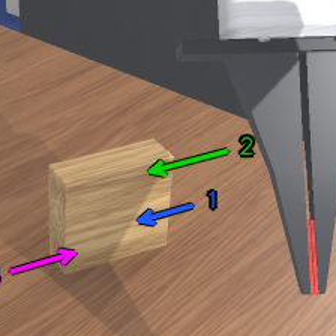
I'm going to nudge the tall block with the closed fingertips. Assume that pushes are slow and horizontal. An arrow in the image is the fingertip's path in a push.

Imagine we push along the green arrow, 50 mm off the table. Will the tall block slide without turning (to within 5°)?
Yes
